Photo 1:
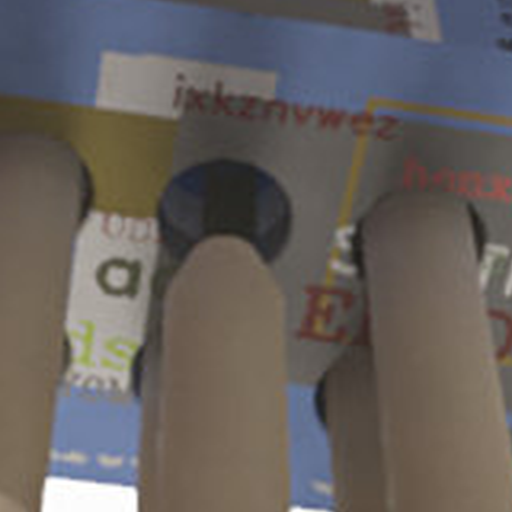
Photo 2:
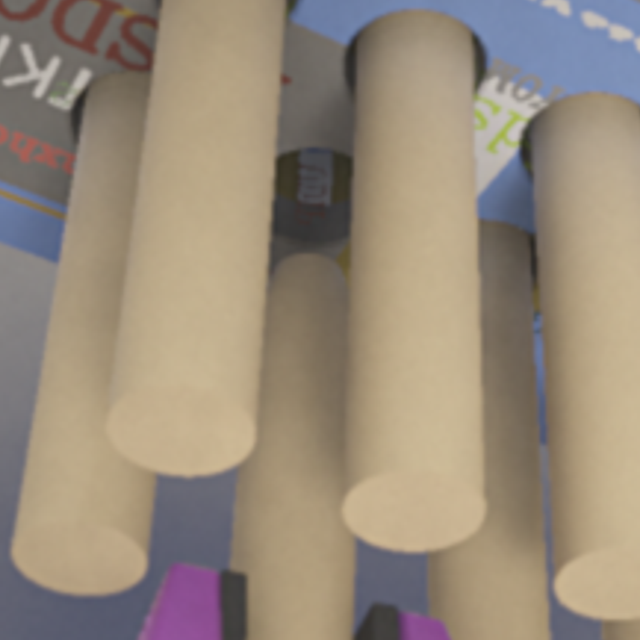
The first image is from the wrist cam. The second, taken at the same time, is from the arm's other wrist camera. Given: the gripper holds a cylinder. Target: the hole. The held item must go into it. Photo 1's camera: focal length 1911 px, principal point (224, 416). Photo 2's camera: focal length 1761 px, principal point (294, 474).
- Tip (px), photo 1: (224, 267)
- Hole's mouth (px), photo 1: (223, 220)
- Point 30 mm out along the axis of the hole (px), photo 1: (222, 483)
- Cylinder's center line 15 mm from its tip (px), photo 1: (224, 397)
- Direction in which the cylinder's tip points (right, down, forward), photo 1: [0.00, -0.62, 0.78]
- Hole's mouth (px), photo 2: (315, 199)
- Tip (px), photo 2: (308, 277)
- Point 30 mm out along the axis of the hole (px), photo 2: (299, 523)
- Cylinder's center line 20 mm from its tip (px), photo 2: (296, 496)
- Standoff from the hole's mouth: 7.4 mm
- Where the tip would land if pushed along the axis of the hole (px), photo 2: (311, 206)
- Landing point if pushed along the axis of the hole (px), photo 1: (224, 211)

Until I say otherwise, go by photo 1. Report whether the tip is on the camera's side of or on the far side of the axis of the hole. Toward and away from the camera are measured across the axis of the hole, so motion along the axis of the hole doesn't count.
Camera's side

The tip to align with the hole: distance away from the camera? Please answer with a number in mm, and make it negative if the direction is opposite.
0.8

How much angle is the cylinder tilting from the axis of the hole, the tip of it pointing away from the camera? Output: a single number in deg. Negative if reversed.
0.1

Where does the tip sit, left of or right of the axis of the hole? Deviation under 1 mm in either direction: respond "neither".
neither

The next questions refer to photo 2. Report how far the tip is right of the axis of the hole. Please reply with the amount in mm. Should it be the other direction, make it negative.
-0.3
